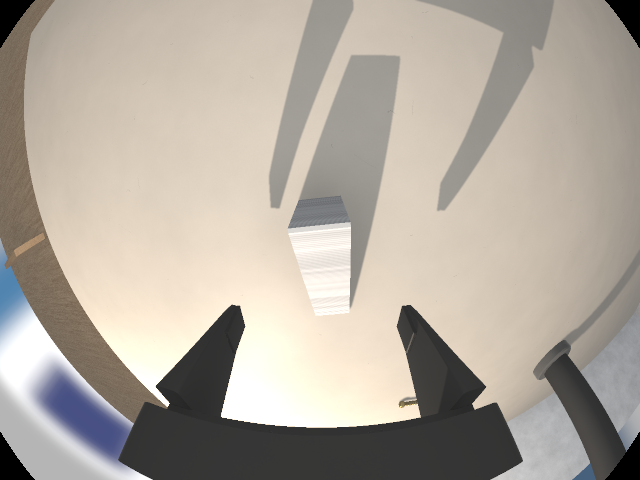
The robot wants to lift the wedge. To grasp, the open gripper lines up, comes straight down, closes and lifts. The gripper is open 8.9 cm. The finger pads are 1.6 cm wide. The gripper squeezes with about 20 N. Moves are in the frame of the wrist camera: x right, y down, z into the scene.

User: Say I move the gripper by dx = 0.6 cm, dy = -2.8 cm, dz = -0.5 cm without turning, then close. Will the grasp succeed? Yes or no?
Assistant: Yes

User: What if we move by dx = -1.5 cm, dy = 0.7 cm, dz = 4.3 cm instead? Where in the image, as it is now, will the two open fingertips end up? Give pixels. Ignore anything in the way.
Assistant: [242, 306] and [360, 308]

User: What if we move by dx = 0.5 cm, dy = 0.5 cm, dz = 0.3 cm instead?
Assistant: [253, 322] and [405, 321]

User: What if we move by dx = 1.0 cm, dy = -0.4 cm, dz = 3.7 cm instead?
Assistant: [272, 295] and [396, 294]

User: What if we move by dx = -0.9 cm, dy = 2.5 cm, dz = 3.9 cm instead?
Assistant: [250, 330] and [368, 331]
